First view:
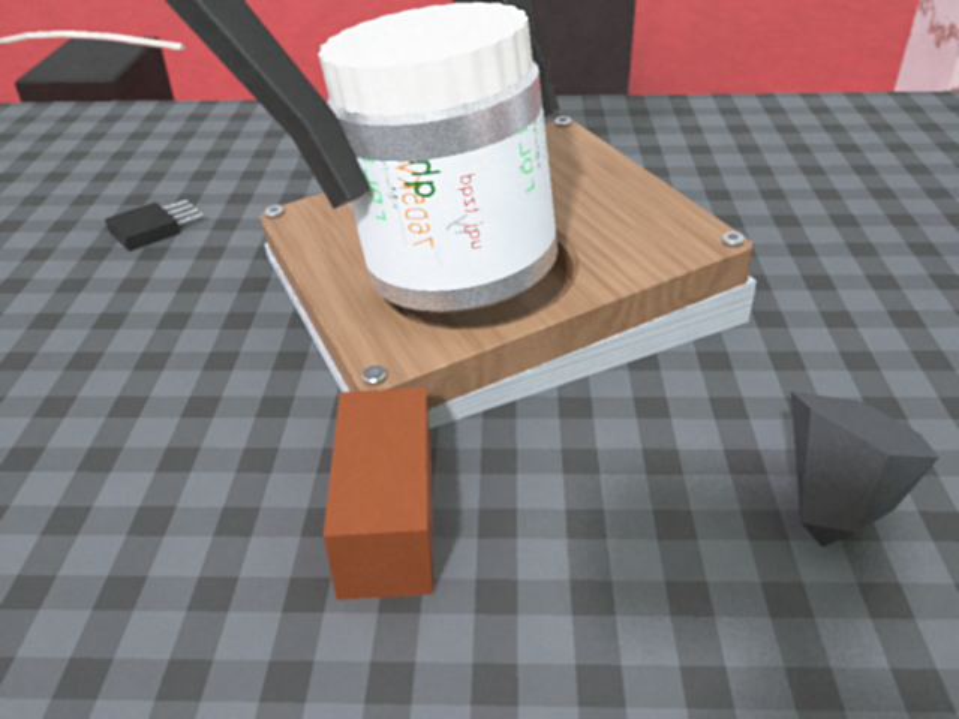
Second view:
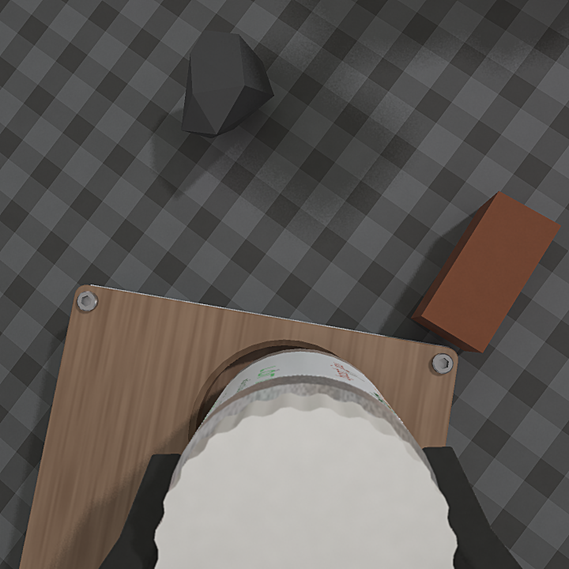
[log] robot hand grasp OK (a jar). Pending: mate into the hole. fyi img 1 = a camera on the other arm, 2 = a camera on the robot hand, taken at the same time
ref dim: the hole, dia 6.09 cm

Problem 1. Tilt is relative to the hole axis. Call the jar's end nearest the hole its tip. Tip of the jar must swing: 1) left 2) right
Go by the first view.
1
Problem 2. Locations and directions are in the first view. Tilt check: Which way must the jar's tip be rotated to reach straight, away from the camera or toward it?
The tip must be rotated 5° away from the camera.
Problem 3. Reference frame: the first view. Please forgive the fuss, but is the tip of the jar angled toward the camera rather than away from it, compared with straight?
Yes
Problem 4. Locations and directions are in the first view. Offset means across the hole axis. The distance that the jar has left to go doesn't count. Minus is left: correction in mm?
4 mm
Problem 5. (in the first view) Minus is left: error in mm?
-4 mm
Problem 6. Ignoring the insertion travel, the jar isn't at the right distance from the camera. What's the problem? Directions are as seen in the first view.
It's too close to the camera.
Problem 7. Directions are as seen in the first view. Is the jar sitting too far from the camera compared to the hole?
No
